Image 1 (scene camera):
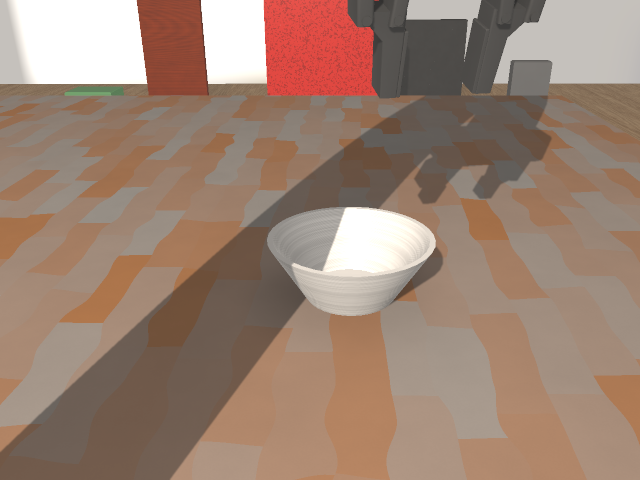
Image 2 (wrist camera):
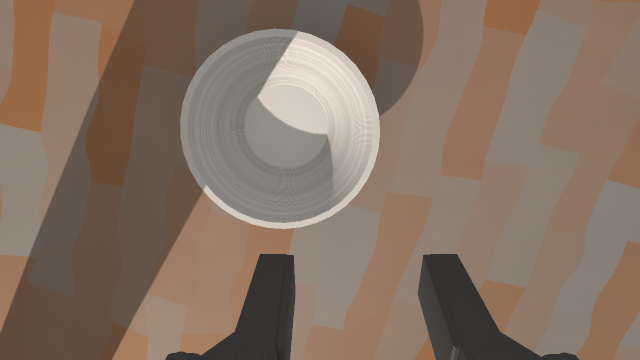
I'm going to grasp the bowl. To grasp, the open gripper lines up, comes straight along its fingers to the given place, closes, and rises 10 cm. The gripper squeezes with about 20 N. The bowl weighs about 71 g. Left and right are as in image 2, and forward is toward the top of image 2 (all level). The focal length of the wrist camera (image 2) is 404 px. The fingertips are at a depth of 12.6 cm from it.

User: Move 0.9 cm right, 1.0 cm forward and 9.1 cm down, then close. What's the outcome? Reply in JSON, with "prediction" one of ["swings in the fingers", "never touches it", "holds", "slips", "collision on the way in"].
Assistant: {"prediction": "never touches it"}
